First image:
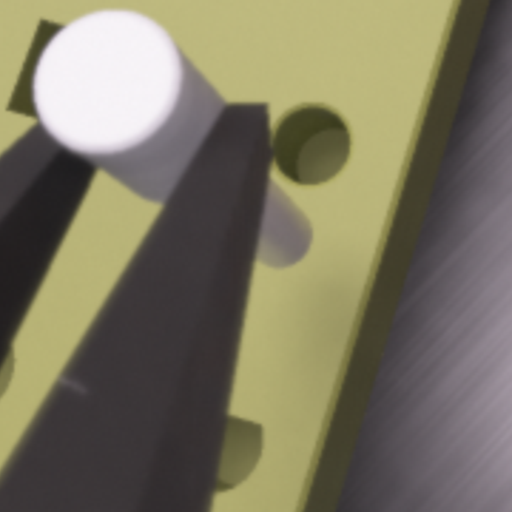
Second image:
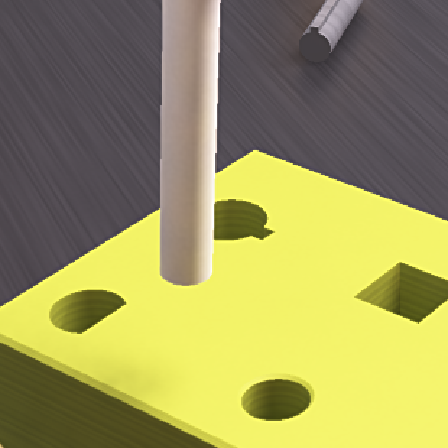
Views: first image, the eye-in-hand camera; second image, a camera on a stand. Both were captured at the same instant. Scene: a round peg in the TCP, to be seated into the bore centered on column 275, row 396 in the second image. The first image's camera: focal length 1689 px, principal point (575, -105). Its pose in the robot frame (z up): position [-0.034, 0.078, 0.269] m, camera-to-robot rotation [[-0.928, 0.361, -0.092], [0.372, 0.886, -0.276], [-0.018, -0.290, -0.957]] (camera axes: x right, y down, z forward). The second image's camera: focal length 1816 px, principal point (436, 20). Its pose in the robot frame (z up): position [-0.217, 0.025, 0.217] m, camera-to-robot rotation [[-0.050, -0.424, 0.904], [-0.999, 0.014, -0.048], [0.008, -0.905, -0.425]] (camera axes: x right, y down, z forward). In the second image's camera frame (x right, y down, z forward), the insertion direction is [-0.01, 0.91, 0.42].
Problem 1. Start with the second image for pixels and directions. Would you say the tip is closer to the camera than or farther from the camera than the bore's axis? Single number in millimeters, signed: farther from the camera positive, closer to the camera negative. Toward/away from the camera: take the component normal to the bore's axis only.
5
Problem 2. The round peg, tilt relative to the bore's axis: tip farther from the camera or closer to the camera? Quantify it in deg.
farther, 1 degree
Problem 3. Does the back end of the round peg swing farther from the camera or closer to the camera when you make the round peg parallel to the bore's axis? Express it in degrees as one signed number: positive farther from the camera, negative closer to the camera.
1
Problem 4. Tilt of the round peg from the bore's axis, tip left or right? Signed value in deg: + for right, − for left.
-4
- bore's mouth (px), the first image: (310, 145)
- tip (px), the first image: (280, 235)
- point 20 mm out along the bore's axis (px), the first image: (280, 118)
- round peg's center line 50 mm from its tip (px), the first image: (165, 132)
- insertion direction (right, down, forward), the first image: [0.02, 0.29, 0.96]
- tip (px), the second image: (185, 270)
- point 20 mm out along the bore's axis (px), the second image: (271, 274)
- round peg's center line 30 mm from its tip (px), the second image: (189, 76)
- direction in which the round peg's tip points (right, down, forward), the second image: [-0.08, 0.90, 0.44]
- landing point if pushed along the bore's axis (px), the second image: (192, 379)
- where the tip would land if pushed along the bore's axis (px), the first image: (308, 250)
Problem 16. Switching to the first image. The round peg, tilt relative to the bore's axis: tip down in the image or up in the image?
down
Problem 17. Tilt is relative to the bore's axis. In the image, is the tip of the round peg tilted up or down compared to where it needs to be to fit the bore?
down
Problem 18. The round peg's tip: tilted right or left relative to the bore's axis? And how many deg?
0 degrees
